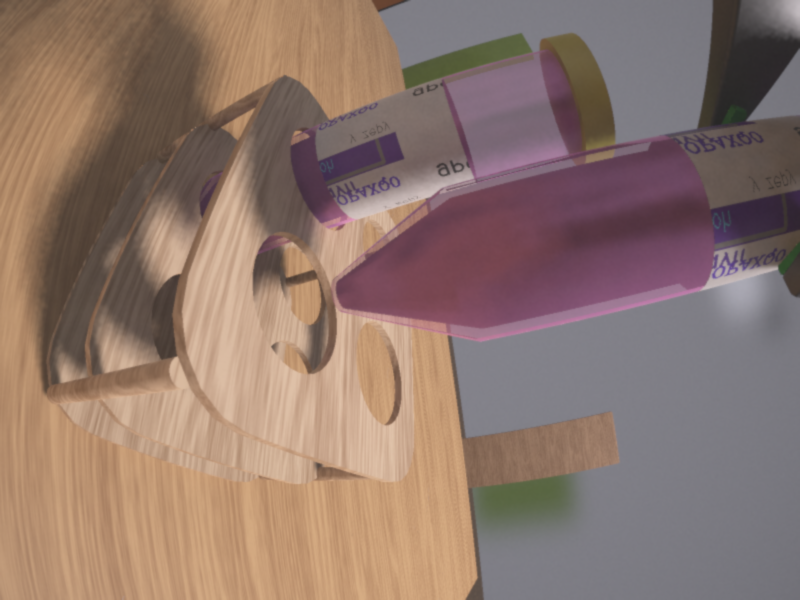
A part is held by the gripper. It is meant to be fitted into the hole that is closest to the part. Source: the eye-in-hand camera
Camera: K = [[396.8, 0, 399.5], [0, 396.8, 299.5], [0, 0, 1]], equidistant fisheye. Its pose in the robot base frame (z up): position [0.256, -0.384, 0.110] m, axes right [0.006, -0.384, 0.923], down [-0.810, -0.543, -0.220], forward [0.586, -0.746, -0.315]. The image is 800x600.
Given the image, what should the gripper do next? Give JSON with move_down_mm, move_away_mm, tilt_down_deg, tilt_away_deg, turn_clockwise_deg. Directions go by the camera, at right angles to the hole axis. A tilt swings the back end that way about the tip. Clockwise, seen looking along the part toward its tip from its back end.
{"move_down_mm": -0.8, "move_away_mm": 0.6, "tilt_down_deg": 0, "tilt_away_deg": 0, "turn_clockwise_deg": 0}

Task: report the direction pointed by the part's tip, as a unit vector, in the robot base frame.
[0.01, 0.00, -1.00]

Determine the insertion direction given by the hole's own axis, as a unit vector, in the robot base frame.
[0.00, 0.00, -1.00]
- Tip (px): (339, 295)
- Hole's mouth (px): (300, 301)
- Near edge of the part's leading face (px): (331, 297)
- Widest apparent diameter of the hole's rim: 145 px
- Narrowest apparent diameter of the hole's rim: 79 px
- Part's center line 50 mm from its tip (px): (590, 233)
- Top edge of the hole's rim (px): (283, 232)
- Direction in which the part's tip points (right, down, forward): [-0.92, 0.22, 0.32]
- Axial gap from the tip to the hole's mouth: 10.1 mm
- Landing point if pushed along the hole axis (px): (299, 305)
